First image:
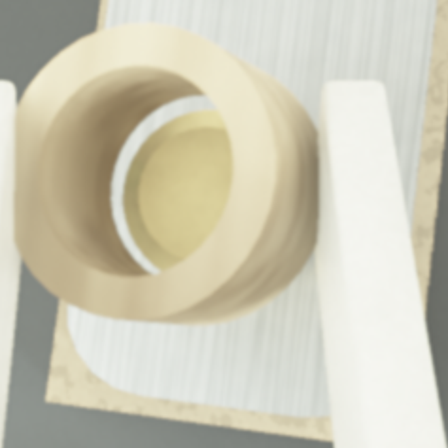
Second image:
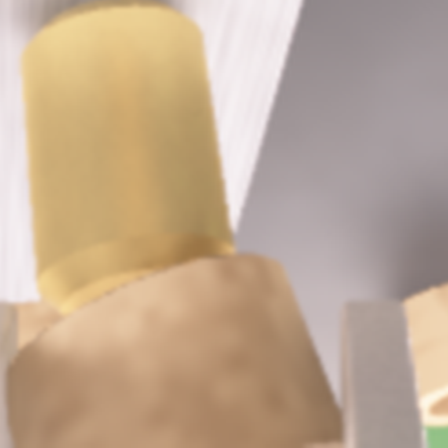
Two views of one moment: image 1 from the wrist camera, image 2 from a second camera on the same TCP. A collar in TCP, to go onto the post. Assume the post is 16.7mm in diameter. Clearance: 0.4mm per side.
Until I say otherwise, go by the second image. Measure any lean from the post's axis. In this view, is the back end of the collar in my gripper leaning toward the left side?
No

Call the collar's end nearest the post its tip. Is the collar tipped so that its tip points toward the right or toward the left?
Its tip points toward the left.

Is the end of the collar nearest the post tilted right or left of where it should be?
left
